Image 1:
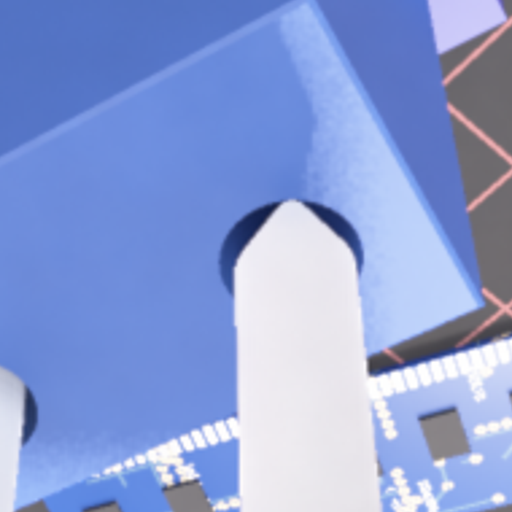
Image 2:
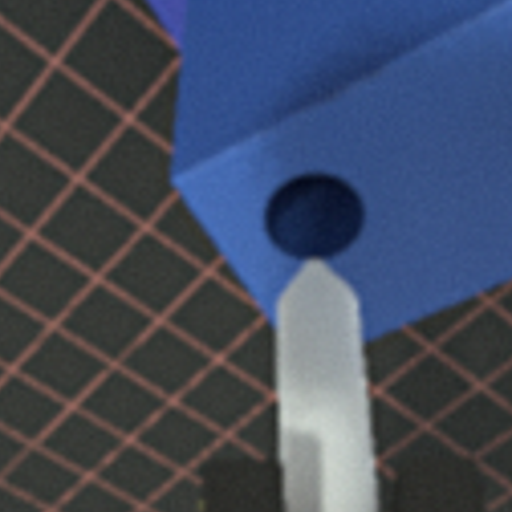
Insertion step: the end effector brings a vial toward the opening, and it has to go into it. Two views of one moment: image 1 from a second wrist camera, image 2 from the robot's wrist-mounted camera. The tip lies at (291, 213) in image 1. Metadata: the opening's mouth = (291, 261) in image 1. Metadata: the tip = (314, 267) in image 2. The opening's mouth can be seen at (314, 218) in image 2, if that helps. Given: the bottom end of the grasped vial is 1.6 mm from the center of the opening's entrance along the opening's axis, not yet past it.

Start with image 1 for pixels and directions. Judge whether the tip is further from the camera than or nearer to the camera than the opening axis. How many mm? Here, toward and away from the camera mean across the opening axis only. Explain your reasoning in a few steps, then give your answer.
Image 1: tip at (291, 213), opening at (291, 261)
Image 2: tip at (314, 267), opening at (314, 218)
Let g be the gap along the axis, d the offset away from image 1's camera, and s the offset to the right in image 1
s ≈ 0.3 mm
In image 1 it looks -3.9 mm out along the axis: 0.58 g + 0.81 d = -3.9
In image 2 it looks 5.9 mm out along the axis: 0.55 g - 0.84 d = 5.9
Solving: g = 1.6 mm, d = -6.0 mm
=> nearer, 6.0 mm
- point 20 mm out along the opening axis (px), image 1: (300, 413)
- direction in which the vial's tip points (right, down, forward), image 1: [0.02, -0.74, 0.68]
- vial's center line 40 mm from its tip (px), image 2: (329, 499)
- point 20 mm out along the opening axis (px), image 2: (320, 320)
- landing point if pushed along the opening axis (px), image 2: (314, 259)
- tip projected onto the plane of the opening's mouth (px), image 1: (290, 202)

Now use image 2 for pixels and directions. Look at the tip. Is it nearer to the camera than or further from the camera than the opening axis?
further

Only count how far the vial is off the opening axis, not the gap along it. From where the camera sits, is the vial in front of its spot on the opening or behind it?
behind
